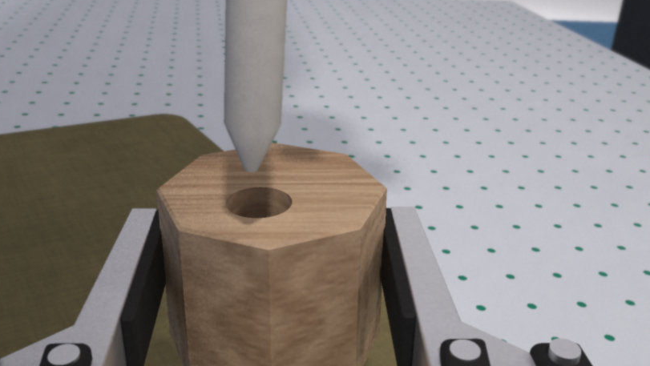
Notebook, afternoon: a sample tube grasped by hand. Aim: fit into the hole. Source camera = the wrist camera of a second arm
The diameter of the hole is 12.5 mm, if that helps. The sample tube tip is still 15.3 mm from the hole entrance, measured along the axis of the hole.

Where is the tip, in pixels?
(251, 169)
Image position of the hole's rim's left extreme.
(225, 203)
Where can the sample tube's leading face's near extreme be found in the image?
(251, 172)
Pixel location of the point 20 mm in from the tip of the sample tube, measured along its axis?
(255, 44)
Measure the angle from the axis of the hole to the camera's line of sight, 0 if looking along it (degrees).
62 deg
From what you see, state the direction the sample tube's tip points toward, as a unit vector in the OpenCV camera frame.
[-0.06, 0.91, 0.41]
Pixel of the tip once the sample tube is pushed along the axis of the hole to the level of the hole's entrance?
(253, 253)
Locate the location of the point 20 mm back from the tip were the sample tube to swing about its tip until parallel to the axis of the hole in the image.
(246, 43)
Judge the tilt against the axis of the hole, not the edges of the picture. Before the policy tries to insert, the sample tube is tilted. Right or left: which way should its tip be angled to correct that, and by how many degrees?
Right, 3 degrees
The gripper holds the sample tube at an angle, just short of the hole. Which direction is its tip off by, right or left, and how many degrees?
Left, 3 degrees
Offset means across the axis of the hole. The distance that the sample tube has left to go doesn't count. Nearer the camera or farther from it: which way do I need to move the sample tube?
Farther from it.
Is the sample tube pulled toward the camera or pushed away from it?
pulled
